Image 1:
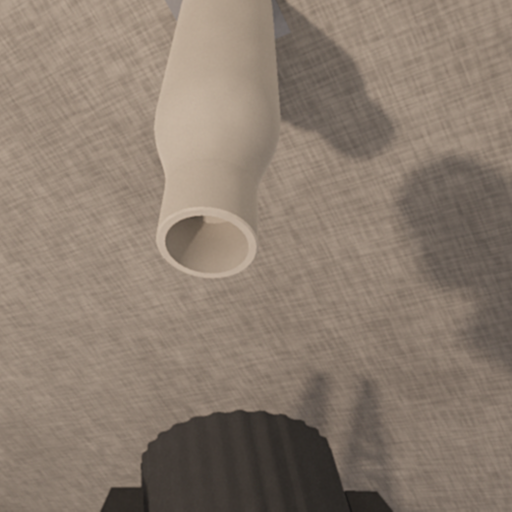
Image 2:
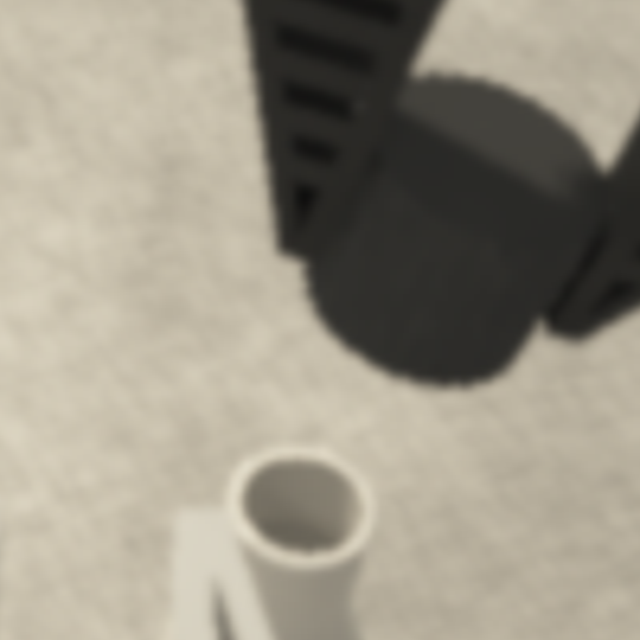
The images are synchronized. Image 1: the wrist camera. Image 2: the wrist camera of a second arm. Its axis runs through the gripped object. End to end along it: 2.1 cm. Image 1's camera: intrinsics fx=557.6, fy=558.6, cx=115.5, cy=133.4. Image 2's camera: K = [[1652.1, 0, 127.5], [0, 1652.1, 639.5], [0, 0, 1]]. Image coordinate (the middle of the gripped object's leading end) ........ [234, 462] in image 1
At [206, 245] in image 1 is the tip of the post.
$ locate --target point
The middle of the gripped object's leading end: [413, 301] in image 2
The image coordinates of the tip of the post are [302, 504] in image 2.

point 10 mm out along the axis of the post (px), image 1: [202, 286]
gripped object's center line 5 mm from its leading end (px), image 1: [241, 501]
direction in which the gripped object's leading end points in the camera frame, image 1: [0.01, -0.55, 0.83]
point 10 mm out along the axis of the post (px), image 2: [314, 457]
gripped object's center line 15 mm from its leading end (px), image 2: [468, 199]
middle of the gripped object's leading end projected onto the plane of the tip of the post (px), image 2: [351, 513]
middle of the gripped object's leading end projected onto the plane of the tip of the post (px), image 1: [239, 251]

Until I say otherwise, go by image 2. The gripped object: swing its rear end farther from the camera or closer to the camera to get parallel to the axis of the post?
closer

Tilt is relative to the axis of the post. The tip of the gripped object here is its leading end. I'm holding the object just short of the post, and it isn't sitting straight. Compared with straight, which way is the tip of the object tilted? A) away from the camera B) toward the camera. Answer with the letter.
B

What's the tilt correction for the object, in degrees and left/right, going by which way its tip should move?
10° right

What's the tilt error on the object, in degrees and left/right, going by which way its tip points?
10° left
